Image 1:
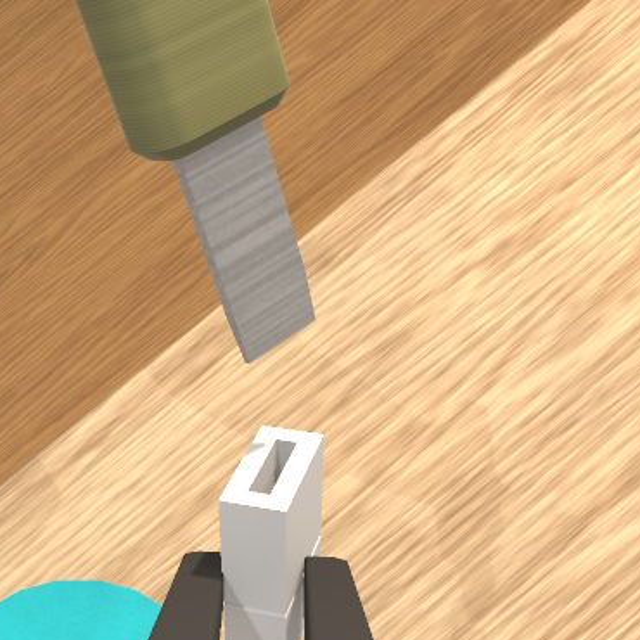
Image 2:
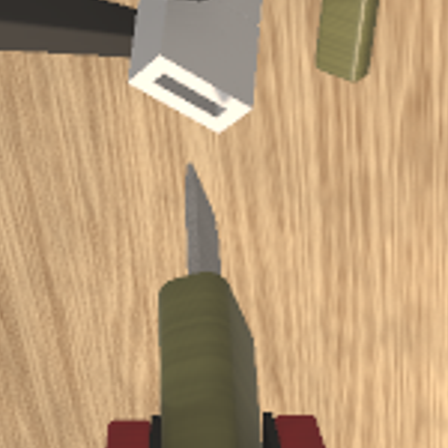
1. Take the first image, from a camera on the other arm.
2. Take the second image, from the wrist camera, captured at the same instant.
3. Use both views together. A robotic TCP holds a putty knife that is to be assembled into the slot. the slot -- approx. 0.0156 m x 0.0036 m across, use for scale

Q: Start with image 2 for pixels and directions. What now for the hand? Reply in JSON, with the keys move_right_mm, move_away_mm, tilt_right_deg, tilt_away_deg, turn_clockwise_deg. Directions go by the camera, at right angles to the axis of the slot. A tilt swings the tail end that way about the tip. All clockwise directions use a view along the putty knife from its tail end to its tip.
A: {"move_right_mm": -4.0, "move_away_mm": -2.6, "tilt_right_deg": -6, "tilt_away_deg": 15, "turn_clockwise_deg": -33}
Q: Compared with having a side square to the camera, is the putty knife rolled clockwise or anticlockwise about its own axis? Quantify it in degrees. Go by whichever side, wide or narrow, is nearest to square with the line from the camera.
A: 16° anticlockwise
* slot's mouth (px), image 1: (273,465)
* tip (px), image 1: (281,341)
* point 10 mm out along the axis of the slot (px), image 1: (273,411)
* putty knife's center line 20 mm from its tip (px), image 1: (241,215)
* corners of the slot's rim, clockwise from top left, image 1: (276,439), (297,442), (270,494), (247,491)
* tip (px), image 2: (200,189)
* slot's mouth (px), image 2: (190,95)
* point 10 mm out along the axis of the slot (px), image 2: (185,138)
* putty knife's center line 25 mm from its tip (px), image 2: (205,283)
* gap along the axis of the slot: 20 mm
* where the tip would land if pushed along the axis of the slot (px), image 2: (209,106)
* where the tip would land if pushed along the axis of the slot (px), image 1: (281,450)
